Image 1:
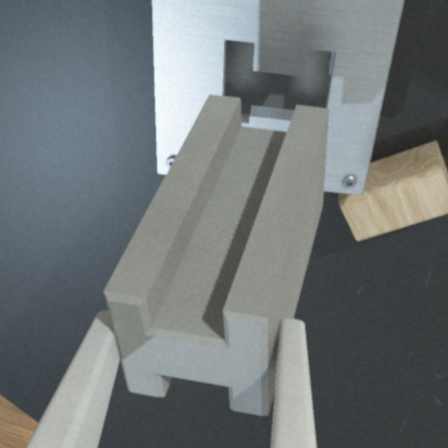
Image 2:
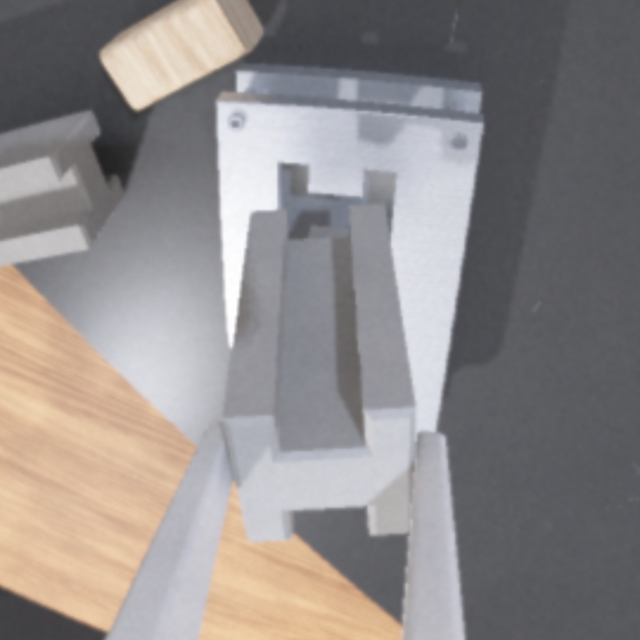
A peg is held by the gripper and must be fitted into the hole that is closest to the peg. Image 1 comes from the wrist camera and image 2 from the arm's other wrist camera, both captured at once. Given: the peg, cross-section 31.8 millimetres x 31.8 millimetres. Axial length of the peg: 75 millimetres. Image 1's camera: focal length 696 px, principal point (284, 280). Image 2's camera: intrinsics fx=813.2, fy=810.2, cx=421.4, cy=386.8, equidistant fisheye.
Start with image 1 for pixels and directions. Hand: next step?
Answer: Tilt the peg's rear end 9° to the right and 4° nearer to the camera, pivoting on its tip. Turn it 4° clockwise, as seen from its rear end. Shift the peg 2.6 mm nearer to the camera. Then slide it straight in.
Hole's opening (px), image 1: (275, 96)
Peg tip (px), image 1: (269, 150)
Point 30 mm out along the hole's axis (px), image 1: (269, 150)
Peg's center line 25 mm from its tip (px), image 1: (248, 206)
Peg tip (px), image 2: (320, 261)
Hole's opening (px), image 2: (334, 217)
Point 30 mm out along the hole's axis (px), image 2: (318, 280)
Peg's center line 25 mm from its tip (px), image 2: (321, 319)
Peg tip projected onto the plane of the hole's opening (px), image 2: (334, 209)
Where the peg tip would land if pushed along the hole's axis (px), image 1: (274, 104)
